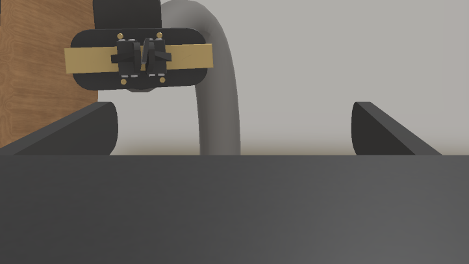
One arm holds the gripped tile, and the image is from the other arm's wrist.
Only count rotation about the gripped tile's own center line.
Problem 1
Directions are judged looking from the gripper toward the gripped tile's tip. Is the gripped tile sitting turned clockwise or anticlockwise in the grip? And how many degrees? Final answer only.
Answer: 12° anticlockwise
